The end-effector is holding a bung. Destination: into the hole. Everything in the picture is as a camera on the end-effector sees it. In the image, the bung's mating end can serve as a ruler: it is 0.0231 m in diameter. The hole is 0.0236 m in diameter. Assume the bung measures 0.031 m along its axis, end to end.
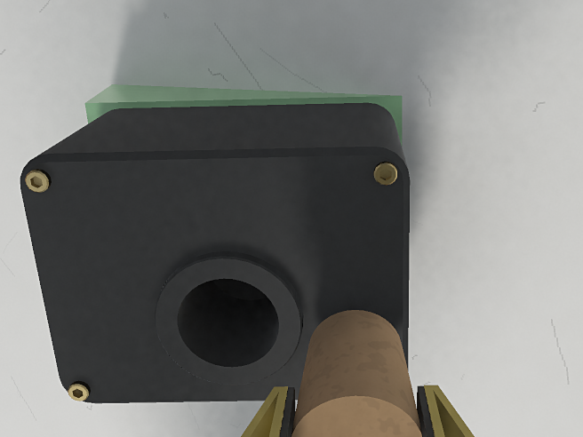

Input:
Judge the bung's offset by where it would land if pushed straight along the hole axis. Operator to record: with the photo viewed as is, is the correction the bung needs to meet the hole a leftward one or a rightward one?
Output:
Leftward
